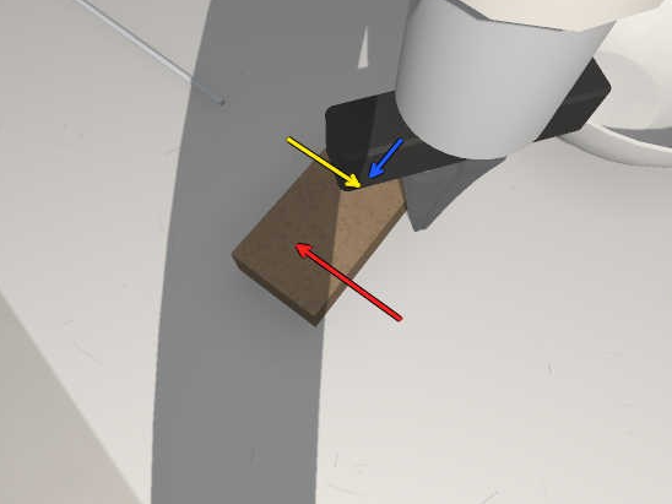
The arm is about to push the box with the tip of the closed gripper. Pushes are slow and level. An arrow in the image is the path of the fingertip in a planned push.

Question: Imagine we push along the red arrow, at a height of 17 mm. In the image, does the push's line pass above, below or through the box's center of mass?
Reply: Below it

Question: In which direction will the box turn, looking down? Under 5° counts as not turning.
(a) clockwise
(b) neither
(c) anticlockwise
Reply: a
